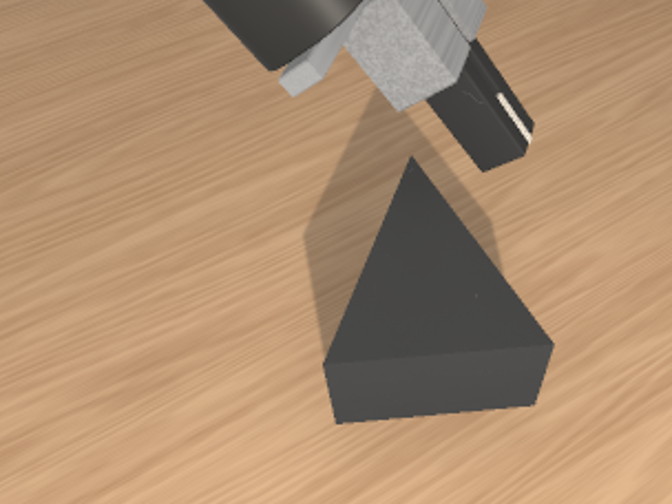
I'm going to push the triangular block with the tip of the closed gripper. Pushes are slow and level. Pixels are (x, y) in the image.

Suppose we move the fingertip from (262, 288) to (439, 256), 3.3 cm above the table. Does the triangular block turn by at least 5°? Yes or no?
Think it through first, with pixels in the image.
In the image, it goes mostly right.
The center of mass is at (428, 314). Projected to the push's height, it's at (428, 289).
The push's line passes above the center of mass.
Pushing right, above the center of mass, turns it clockwise.
Answer: Yes
